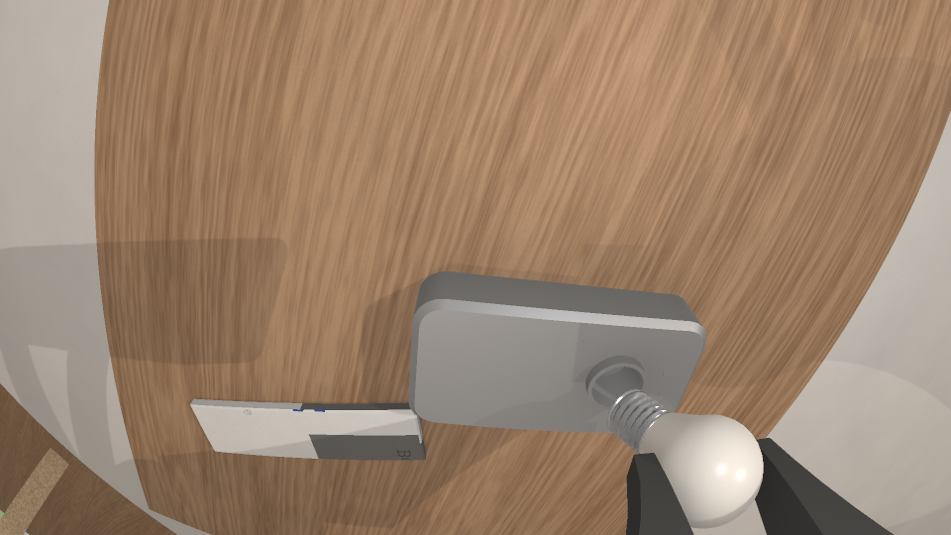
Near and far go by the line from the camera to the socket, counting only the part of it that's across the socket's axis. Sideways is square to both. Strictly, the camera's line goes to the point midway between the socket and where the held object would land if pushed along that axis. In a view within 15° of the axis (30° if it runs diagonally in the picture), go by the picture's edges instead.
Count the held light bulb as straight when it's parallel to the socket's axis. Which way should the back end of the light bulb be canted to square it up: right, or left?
It should be canted left.
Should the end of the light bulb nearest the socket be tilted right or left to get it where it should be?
right
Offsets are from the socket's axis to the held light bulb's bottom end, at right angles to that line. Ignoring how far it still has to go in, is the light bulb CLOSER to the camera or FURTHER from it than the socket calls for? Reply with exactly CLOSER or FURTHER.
FURTHER
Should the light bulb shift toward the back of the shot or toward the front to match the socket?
Toward the front
